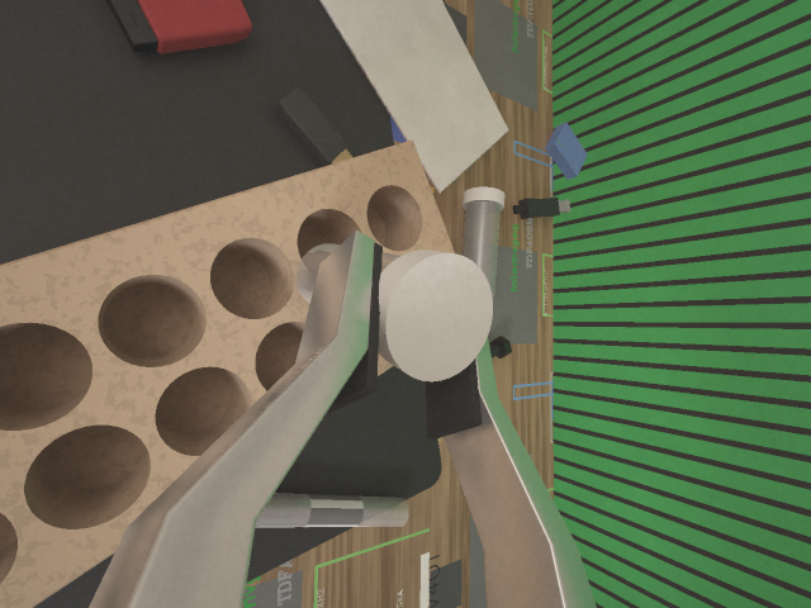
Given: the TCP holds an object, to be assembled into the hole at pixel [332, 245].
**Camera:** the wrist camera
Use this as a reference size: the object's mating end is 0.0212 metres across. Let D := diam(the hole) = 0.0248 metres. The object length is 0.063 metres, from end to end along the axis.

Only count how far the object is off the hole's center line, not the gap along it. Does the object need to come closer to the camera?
No.
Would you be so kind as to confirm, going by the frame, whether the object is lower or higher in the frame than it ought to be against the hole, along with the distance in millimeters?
Lower, 9 mm
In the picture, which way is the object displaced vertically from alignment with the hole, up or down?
Down
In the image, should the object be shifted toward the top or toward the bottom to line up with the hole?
Toward the top
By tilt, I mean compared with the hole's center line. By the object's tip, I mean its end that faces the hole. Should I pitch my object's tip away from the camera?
No.
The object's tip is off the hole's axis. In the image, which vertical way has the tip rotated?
Up
